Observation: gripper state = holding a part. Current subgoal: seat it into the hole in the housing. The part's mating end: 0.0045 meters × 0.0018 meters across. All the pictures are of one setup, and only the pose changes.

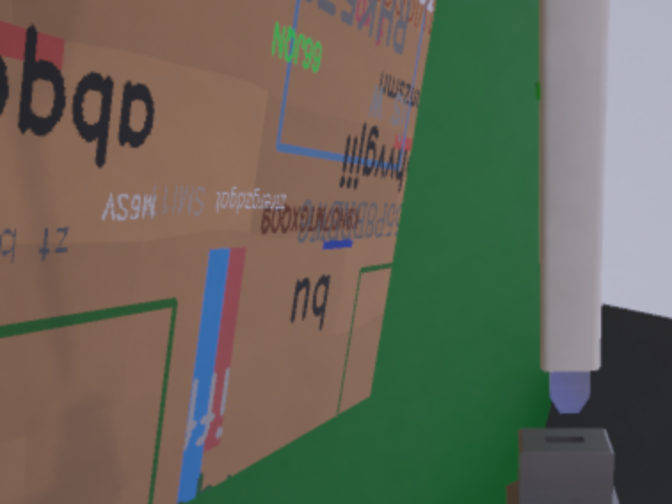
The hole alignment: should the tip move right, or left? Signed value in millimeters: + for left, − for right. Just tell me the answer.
0.5

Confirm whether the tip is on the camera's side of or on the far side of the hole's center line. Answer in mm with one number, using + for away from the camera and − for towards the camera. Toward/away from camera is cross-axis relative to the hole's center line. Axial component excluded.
-6.1

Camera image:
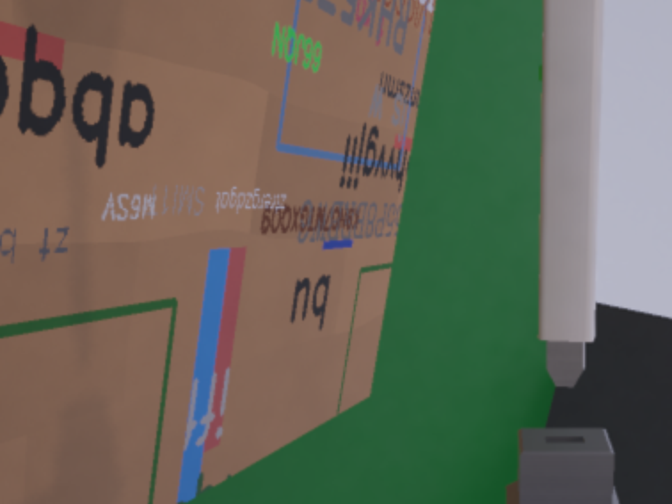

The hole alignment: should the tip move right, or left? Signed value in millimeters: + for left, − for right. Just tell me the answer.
-0.1

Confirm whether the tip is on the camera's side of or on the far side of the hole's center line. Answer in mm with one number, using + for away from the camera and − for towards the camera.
0.1
